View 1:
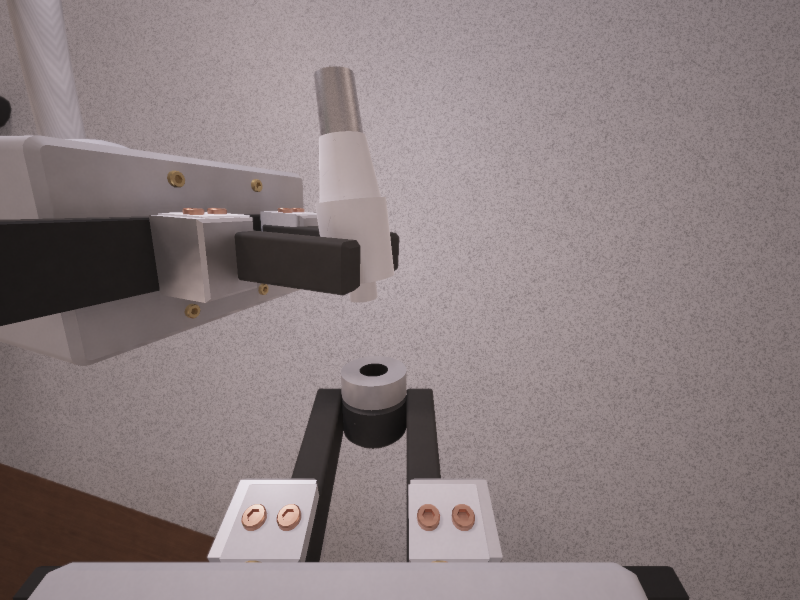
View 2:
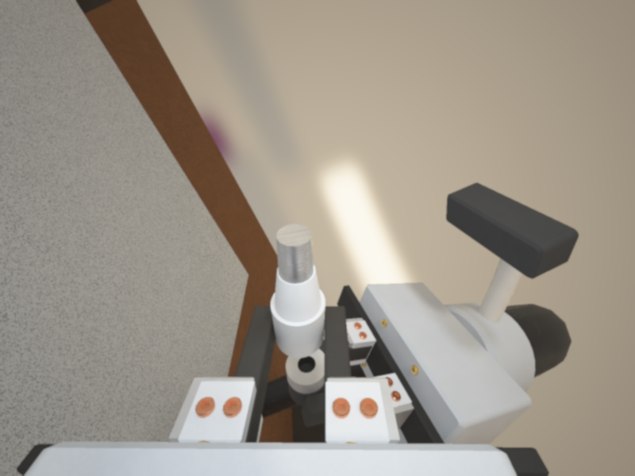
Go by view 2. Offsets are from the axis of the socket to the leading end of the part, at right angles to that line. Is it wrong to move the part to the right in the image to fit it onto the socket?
No
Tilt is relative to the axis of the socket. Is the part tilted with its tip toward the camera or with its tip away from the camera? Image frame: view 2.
It's tilted 6° with its tip away from the camera.
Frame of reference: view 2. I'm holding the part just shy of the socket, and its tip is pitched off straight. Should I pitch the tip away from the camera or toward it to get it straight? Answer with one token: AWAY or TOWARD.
TOWARD
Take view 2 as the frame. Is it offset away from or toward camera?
Toward
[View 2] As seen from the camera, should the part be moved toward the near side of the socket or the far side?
far
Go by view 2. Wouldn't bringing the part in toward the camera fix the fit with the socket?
No
